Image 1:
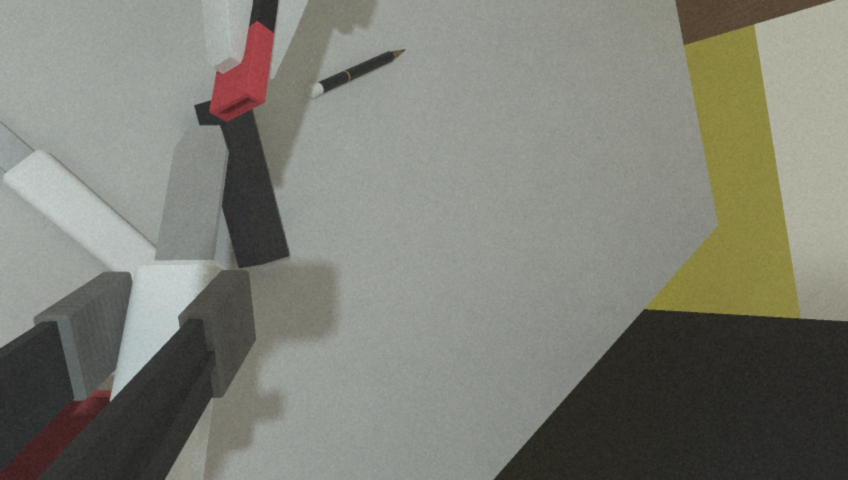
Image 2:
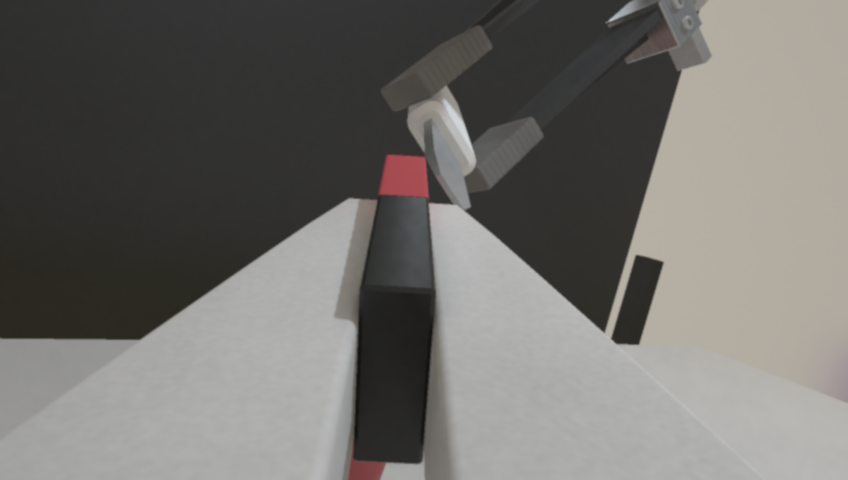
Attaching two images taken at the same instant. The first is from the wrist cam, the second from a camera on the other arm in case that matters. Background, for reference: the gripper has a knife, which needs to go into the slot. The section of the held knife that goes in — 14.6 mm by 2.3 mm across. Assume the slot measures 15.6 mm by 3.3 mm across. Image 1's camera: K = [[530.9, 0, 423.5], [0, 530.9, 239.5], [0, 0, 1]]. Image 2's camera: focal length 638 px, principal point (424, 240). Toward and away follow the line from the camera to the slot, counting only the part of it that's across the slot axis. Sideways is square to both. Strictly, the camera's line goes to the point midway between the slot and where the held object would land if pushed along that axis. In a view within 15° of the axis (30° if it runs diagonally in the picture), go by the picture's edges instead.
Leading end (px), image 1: (205, 126)
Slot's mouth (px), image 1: (236, 108)
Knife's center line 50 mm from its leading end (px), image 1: (179, 292)
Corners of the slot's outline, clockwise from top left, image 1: (216, 113), (248, 96), (257, 102), (225, 118)
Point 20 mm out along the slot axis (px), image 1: (227, 165)
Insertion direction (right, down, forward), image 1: [0.01, -0.94, 0.35]
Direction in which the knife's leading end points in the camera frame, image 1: [-0.02, -0.93, 0.37]
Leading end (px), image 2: (449, 193)
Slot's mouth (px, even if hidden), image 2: (402, 208)
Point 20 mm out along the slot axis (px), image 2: (404, 181)
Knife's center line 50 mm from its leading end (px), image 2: (441, 137)
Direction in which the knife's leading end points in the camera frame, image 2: [0.01, 0.37, -0.93]
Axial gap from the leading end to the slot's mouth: 11.6 mm
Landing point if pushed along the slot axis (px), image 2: (453, 210)
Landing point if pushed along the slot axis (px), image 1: (211, 93)

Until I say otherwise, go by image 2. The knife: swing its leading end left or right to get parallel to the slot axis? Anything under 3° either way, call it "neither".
neither

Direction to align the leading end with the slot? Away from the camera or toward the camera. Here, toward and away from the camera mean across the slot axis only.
Toward

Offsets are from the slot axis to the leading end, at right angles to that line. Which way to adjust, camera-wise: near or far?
Near.

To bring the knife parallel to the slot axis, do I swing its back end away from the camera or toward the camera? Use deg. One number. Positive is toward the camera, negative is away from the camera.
-2.2

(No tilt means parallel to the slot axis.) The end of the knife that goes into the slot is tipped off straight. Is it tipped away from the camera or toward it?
away

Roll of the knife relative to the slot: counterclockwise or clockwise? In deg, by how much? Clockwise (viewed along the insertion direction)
Clockwise, 36.3°

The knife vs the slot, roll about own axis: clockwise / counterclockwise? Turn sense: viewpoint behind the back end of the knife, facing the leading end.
Clockwise

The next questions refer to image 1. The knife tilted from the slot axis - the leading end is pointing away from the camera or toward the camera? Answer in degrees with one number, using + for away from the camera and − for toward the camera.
2.1

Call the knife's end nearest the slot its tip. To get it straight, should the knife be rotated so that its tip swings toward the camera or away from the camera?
Toward the camera

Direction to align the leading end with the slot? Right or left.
Right
